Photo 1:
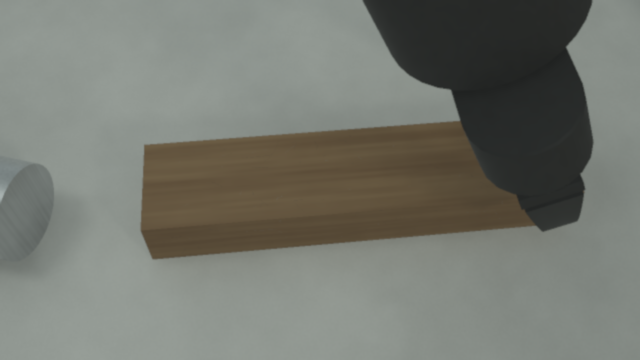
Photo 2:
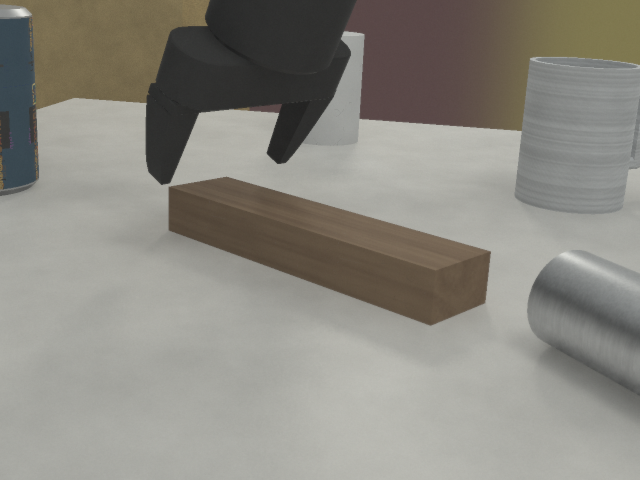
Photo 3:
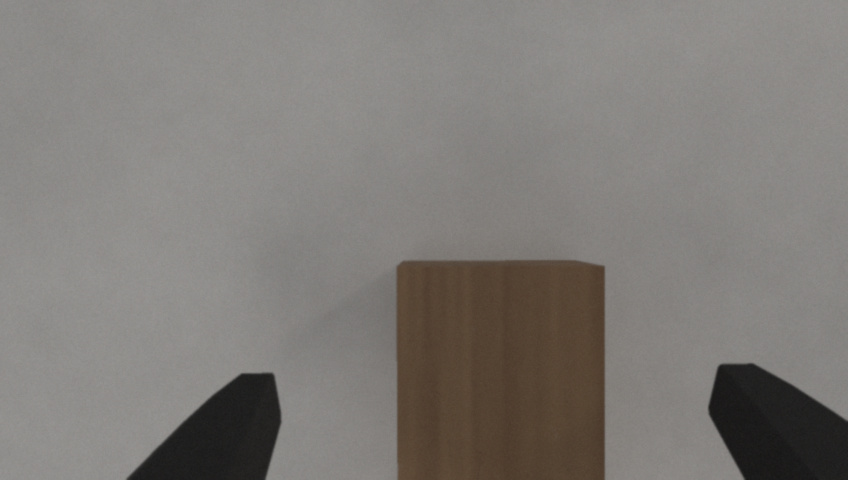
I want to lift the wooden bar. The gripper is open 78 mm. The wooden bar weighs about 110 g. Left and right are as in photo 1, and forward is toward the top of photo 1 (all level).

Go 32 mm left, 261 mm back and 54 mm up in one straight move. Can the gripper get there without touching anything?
No.
